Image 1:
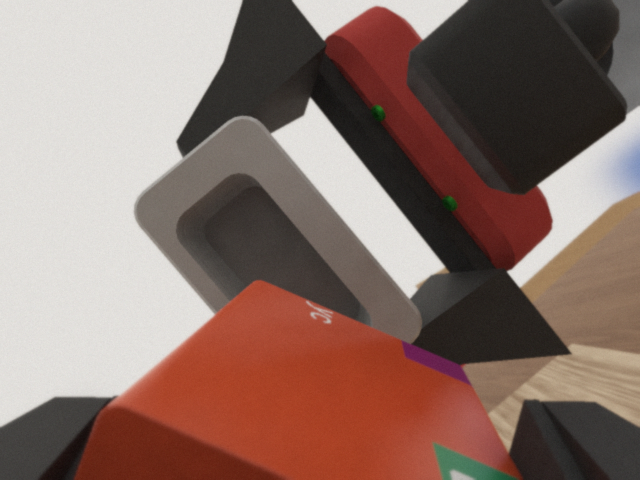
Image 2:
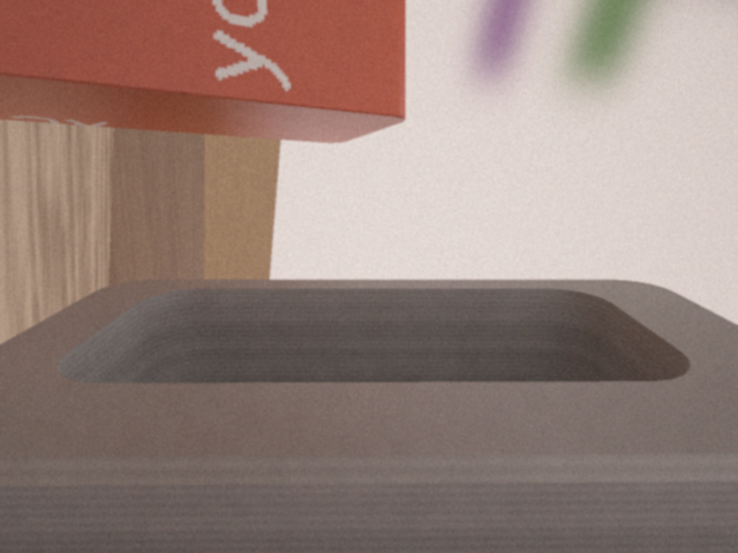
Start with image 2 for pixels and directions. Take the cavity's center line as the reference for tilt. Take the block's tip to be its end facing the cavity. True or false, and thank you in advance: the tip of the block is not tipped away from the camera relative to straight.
True
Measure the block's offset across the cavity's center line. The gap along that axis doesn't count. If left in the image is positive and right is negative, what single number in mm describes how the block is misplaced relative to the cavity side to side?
+20.9 mm
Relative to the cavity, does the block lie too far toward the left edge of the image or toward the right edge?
It lies too far toward the left edge.
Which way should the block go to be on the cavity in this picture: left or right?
right
